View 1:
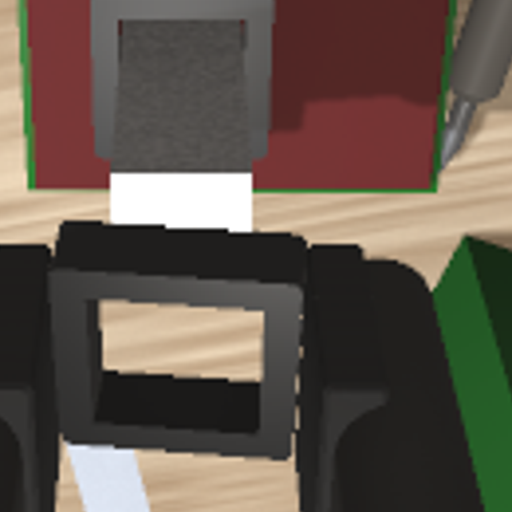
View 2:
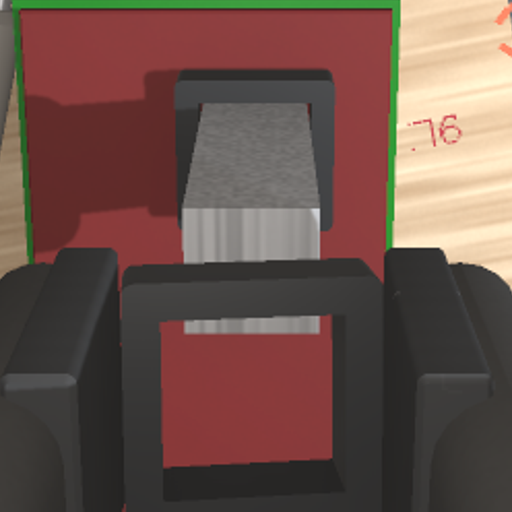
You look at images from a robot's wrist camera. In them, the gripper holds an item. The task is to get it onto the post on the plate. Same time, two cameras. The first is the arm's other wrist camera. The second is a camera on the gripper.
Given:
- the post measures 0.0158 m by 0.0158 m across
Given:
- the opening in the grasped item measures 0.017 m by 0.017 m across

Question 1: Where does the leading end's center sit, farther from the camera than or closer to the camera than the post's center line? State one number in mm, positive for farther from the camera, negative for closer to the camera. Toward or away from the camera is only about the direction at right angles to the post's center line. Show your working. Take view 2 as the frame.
View 2: leading end at (247, 380), post at (251, 272)
View 1: leading end at (183, 316), post at (181, 235)
Let g be the gap along the axis, d the offset away from view 2's camera, and s the offset to the right in view 2
s ≈ -0.1 mm
In view 2 it looks 10.6 mm out along the axis: 0.4 g + 0.91 d = 10.6
In view 1 it looks 8.2 mm out along the axis: 0.5 g - 0.87 d - 0.03 s = 8.2
Solving: g = 20.8 mm, d = 2.5 mm
Answer: 2.5
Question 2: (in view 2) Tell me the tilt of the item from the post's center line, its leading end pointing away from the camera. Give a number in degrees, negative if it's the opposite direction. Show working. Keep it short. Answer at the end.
Leading end at (247, 380)
10 mm back along its center line: (256, 417)
If it were straight, that would be at (245, 435)
The difference has a component of 17.4 px closer to the camera
At about 9.8 px/mm, that's 17.4 / 9.8 = 1.8 mm
Its back end leans asin(1.8 / 10) = 10° that way, so its leading end points farther from the camera
Answer: 10
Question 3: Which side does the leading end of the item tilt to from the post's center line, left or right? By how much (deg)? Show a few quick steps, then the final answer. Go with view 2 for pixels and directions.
Leading end at (247, 380)
10 mm back along its center line: (256, 417)
If it were straight, that would be at (245, 435)
The difference has a component of 10.9 px right
At about 11.03 px/mm, that's 10.9 / 11.03 = 1.0 mm
Its back end leans asin(1.0 / 10) = 6° that way, so its leading end points left
Answer: Left, 6°
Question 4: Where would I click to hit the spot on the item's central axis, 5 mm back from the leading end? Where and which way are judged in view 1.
(177, 350)
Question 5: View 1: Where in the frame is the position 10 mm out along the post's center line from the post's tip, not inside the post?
(181, 281)
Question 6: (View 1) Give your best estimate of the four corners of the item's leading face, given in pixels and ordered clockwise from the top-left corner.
(59, 216), (307, 232), (296, 407), (72, 391)
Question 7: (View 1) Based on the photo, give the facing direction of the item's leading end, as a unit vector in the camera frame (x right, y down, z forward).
[0.12, -0.69, 0.71]
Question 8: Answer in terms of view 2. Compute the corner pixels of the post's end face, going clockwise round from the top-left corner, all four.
(182, 208), (320, 208), (318, 333), (184, 333)
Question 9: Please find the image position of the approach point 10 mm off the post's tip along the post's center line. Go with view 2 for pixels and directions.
(250, 309)
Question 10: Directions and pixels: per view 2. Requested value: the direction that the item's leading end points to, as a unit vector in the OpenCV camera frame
[-0.10, -0.09, 0.99]
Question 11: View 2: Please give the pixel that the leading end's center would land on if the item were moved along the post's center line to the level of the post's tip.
(250, 291)
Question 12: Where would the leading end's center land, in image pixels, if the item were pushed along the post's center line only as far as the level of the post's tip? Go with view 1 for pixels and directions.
(182, 217)
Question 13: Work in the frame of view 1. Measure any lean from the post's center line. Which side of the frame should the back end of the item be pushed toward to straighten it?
Right
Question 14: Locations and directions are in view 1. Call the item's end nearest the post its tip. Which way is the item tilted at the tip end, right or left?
Right
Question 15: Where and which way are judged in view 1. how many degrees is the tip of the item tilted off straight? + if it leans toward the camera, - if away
+10°
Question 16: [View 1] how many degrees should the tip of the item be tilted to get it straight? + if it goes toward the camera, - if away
-10°
